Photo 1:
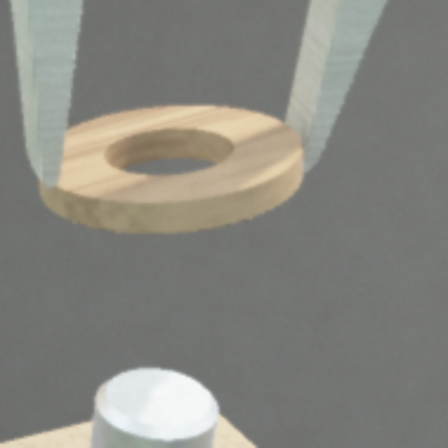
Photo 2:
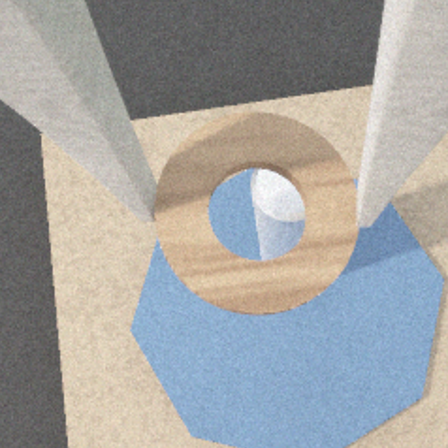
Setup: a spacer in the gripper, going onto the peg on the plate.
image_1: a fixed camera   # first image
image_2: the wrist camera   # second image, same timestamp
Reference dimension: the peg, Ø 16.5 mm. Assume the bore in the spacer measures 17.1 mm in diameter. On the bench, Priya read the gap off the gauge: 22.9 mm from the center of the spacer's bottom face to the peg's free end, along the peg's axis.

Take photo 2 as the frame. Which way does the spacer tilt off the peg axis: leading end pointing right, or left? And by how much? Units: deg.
7.2° left
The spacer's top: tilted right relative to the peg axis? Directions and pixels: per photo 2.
Yes
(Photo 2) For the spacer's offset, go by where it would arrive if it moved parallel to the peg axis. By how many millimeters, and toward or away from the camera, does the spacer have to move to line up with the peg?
15 mm away from the camera.
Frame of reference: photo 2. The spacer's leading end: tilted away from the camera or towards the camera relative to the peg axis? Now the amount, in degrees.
7.6° away
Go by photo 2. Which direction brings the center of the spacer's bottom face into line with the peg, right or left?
Right
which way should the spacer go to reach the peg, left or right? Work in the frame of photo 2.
right
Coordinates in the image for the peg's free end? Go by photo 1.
(158, 396)
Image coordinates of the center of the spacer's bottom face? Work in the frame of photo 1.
(170, 181)
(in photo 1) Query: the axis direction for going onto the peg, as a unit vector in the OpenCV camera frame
[-0.09, 0.79, 0.61]
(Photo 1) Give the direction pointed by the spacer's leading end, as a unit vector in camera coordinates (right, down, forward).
[0.08, 0.83, 0.56]
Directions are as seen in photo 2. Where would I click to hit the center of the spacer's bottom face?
(257, 216)
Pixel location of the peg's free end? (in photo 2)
(289, 182)
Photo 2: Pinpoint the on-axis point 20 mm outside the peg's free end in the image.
(289, 139)
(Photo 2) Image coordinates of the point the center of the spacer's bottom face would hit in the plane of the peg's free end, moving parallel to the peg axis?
(262, 255)
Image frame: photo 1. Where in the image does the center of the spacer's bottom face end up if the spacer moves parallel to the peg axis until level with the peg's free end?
(150, 332)
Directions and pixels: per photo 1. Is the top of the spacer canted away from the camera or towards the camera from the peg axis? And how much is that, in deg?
2.7° away
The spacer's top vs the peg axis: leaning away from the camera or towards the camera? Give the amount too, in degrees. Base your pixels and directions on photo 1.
2.7° away
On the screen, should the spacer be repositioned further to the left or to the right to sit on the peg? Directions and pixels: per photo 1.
It should be repositioned further to the right.
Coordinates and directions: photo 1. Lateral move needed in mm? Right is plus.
2 mm
